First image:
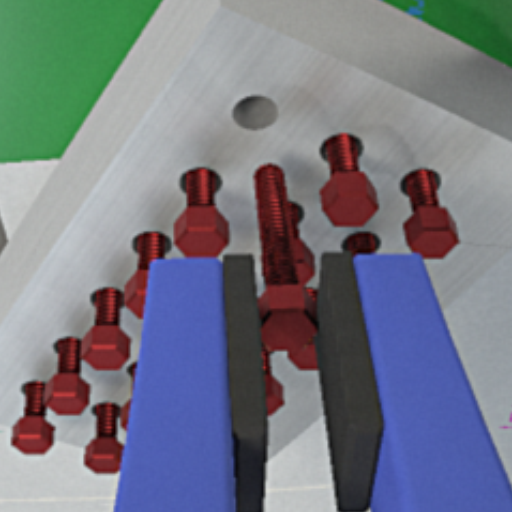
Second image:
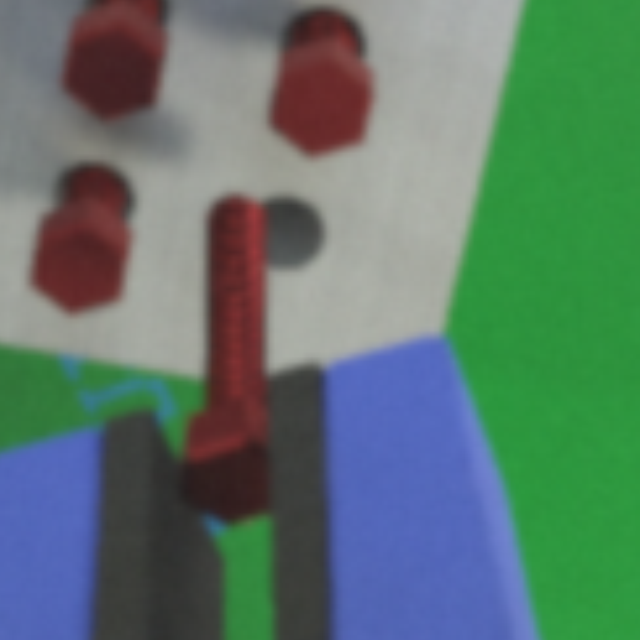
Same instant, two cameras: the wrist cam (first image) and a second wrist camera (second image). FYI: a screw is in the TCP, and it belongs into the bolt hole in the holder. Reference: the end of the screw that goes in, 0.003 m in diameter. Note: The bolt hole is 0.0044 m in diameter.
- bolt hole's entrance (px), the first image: x=255, y=113
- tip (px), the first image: x=268, y=175
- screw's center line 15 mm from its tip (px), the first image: x=281, y=282
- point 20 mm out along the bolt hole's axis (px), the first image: x=267, y=277
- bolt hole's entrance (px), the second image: x=283, y=233
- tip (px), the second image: x=235, y=216
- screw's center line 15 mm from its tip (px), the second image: x=235, y=402
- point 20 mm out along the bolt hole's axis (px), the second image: x=271, y=425
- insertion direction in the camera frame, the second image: [0.07, -0.54, 0.84]
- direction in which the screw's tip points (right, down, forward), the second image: [0.03, -0.66, 0.75]
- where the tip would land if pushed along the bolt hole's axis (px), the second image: x=238, y=177
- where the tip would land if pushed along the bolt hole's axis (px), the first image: x=266, y=141
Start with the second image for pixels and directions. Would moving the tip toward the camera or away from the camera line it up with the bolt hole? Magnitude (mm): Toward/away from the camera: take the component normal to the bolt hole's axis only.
away, 2.9 mm
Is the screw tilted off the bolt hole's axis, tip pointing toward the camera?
yes
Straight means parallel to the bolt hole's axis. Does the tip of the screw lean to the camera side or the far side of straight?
It leans to the camera side, by 8°.
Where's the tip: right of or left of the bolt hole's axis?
left
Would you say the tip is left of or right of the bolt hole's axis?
left
